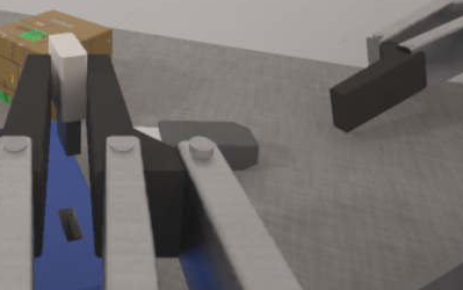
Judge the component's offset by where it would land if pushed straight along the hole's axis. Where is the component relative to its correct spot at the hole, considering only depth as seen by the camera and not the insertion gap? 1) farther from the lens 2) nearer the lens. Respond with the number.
1
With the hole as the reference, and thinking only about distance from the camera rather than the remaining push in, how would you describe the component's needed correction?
Closer to the camera
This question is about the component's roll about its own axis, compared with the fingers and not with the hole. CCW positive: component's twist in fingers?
+15°
